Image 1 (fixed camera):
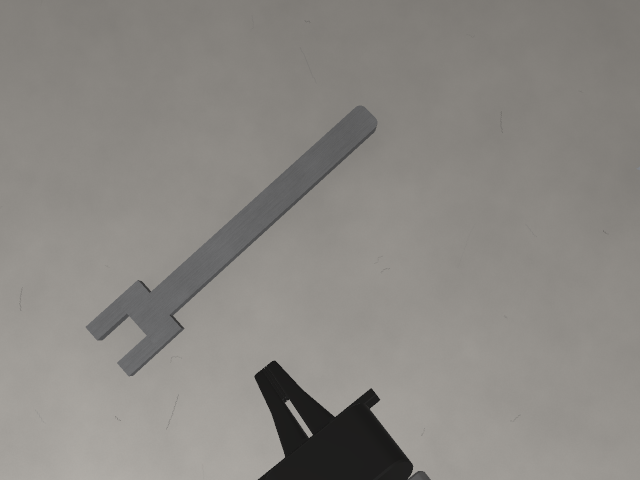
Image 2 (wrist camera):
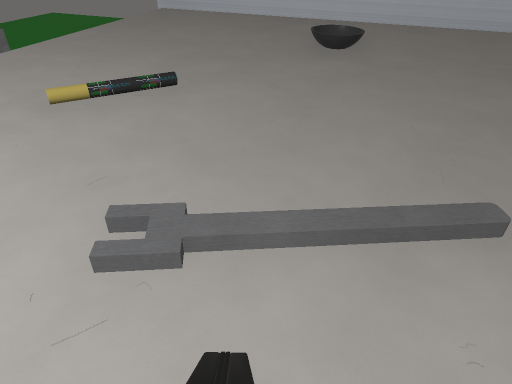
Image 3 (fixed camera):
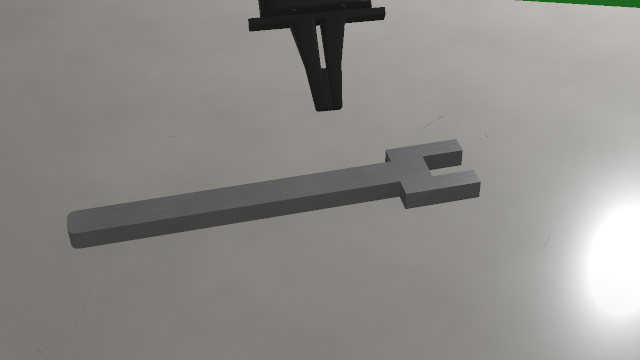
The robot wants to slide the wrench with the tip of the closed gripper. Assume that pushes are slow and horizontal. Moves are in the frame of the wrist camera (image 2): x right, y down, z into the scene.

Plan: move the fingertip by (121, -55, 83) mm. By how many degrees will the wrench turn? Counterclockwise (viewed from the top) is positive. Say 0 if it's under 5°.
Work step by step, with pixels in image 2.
The push goes from (225, 357) to (427, 212).
In image 2, it goes mostly right.
The center of mass is at (291, 228).
The push's line passes below the center of mass.
Pushing right, below the center of mass, turns it counterclockwise.
Answer: 7

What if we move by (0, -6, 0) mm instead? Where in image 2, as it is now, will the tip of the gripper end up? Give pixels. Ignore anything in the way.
(225, 344)

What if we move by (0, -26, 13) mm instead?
(228, 286)

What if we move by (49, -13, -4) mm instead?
(348, 328)

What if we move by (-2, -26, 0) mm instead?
(220, 293)

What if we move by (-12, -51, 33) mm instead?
(206, 225)
